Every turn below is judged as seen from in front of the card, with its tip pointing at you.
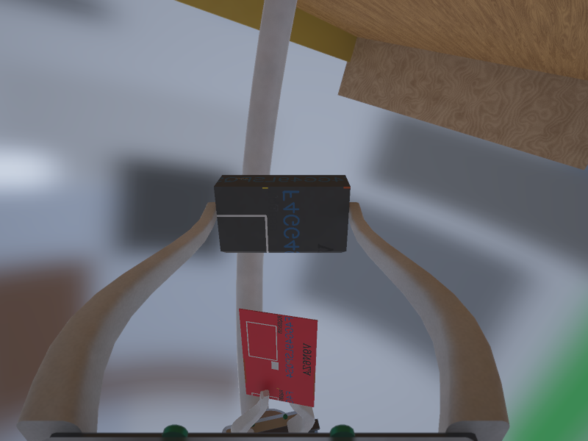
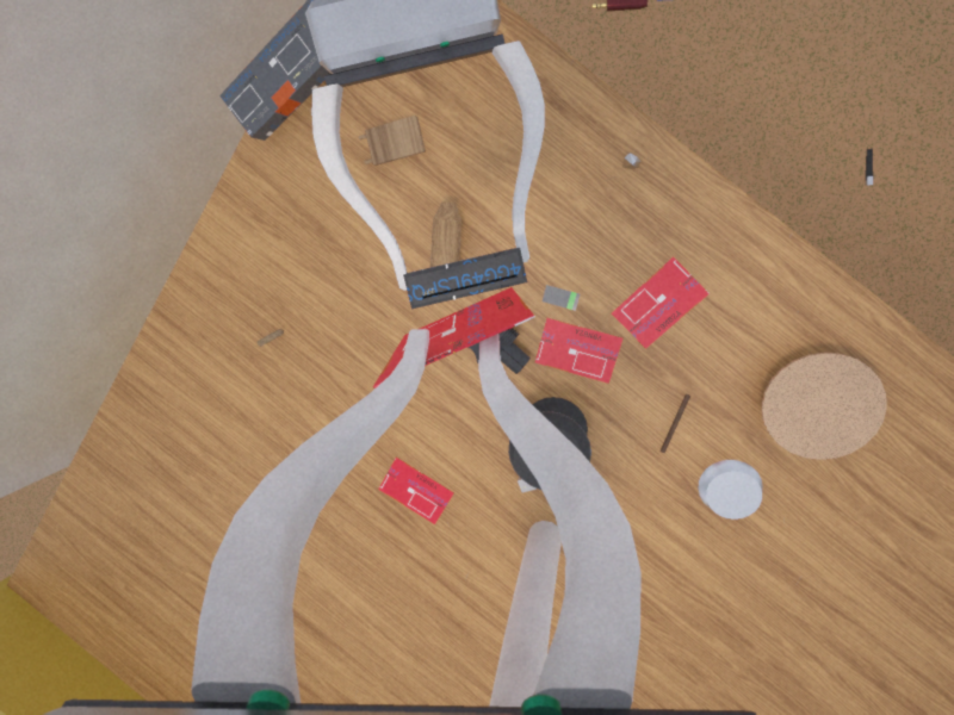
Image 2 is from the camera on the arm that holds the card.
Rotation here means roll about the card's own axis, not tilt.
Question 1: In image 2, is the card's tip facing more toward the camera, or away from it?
away

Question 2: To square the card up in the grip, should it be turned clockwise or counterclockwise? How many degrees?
counterclockwise, 25.6°
